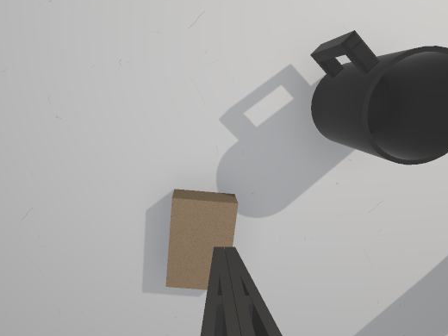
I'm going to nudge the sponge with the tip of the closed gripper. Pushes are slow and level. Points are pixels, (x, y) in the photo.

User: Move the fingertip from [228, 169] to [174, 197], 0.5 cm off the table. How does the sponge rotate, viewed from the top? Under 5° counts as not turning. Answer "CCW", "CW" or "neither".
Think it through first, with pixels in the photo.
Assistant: In the photo, it goes mostly left.
The center of mass is at [200, 240].
The push's line passes above the center of mass.
Pushing left, above the center of mass, turns it counterclockwise.
Answer: CCW
